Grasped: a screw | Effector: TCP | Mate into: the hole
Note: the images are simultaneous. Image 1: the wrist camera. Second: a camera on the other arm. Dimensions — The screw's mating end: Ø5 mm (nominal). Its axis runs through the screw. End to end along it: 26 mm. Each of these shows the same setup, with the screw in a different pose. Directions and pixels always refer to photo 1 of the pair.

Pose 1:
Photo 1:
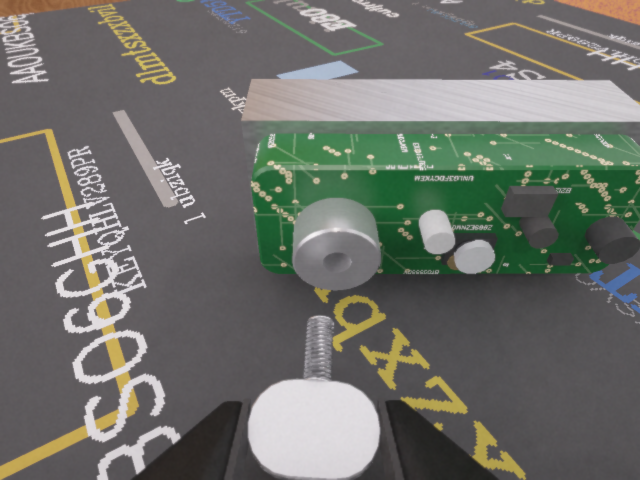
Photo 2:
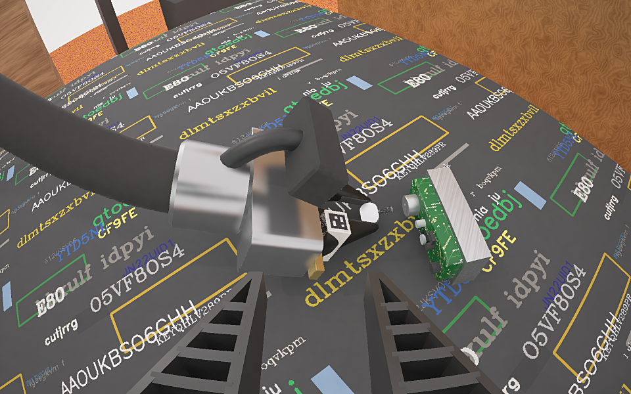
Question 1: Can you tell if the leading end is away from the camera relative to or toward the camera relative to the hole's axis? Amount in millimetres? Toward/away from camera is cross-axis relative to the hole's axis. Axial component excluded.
away, 5.7 mm

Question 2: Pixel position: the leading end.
[320, 321]

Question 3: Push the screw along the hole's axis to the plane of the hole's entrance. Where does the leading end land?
[320, 283]

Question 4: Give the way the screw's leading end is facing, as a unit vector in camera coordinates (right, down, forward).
[0.06, -0.80, 0.60]

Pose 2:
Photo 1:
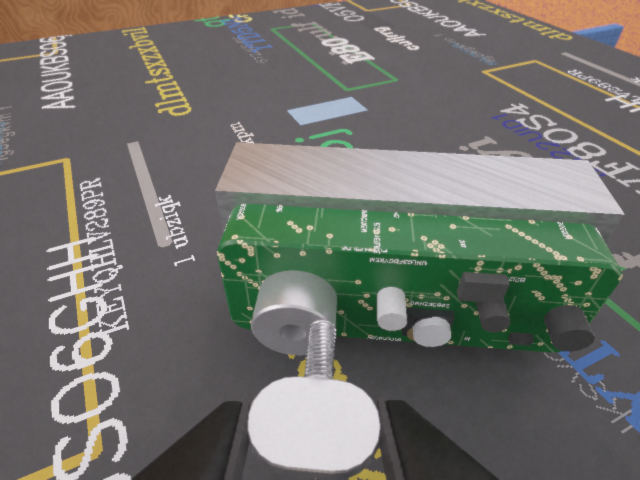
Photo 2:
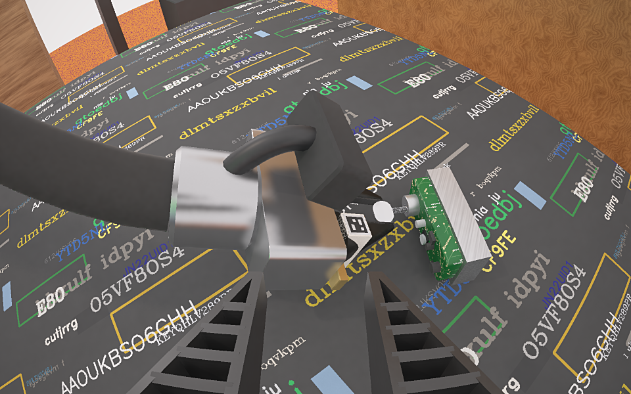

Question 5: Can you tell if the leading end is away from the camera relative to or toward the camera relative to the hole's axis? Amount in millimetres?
toward, 5.5 mm

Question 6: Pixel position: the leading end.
[323, 327]

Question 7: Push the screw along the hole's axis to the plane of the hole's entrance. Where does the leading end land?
[323, 319]

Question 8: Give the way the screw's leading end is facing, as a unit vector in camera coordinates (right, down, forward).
[0.08, -0.68, 0.73]

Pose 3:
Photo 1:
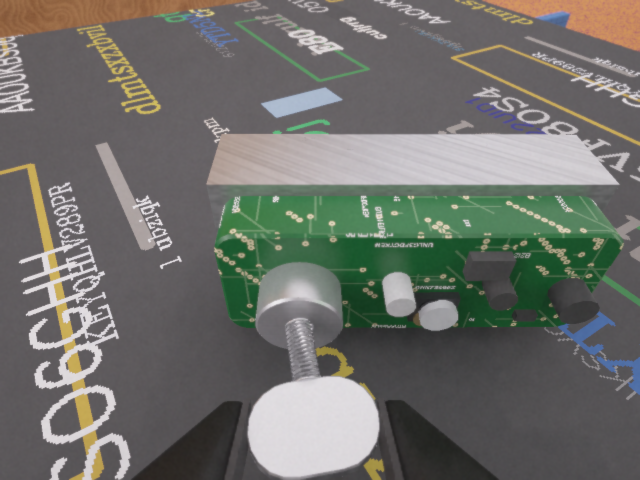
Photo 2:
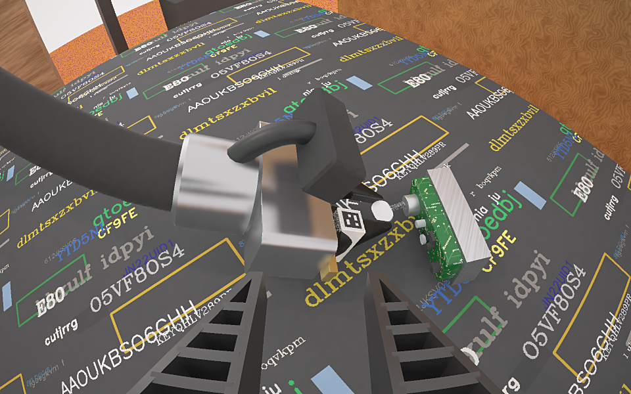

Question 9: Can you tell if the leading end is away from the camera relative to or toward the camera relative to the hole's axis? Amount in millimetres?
toward, 2.8 mm

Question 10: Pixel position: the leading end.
[298, 324]

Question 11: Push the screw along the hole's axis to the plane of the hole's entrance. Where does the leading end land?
[298, 318]

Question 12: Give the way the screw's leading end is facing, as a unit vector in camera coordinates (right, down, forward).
[-0.17, -0.74, 0.66]
